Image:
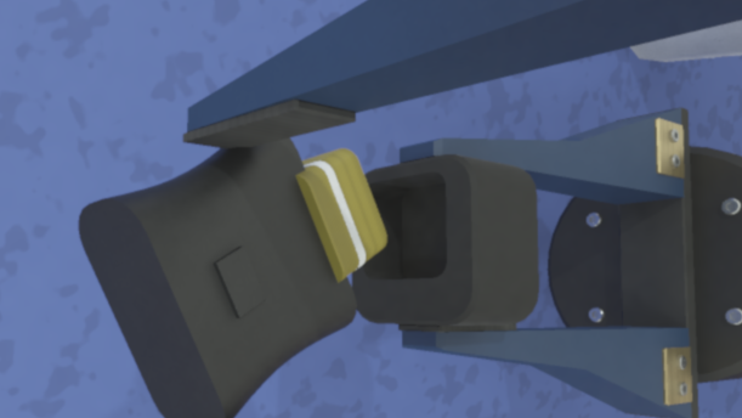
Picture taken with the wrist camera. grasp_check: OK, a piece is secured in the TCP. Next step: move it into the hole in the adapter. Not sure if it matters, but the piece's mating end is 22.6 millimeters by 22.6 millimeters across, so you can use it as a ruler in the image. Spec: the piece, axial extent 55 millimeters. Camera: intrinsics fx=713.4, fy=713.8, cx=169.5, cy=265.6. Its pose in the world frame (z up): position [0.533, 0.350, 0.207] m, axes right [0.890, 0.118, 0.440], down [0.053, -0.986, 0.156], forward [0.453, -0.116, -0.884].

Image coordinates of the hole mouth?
x=402, y=228

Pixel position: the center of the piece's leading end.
x=330, y=205

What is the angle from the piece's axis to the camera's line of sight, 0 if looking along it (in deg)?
40°

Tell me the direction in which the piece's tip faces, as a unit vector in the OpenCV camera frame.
[0.69, -0.41, 0.60]

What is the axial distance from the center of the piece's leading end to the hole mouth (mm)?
25 mm

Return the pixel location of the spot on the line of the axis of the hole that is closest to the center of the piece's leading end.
x=325, y=220

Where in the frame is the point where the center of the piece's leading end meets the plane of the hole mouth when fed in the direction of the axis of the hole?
x=407, y=214

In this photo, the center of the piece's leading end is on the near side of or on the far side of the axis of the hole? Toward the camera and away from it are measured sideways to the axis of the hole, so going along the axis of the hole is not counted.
Near side

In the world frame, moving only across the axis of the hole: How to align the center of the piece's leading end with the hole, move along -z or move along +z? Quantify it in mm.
-z, 1 mm

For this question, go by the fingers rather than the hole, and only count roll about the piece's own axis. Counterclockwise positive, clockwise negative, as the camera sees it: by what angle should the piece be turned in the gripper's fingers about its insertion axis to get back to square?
-8°

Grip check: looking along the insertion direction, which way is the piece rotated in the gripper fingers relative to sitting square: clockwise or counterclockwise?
Counterclockwise

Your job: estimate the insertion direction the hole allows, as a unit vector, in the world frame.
[1.00, 0.00, -0.10]

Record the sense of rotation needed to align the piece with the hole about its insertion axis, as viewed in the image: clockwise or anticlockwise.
clockwise

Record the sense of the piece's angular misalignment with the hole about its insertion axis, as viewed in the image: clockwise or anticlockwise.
anticlockwise

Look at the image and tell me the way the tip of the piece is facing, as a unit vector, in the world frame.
[0.86, 0.41, -0.29]

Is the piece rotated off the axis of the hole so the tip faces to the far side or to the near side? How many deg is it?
Far side, 13°

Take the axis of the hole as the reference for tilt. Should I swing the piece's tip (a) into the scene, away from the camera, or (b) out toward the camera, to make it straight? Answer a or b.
b

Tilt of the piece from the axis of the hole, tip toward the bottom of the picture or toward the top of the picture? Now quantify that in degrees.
Up, 25°

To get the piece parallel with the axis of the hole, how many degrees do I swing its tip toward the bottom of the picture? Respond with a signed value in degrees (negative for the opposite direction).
25

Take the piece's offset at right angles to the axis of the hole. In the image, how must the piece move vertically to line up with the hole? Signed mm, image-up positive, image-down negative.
-3 mm

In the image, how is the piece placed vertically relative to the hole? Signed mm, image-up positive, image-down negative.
+3 mm

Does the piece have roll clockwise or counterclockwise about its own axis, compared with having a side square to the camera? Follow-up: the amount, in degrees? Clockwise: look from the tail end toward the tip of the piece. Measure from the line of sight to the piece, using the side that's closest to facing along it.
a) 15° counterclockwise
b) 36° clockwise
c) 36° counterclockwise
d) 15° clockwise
d

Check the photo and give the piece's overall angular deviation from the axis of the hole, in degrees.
28°
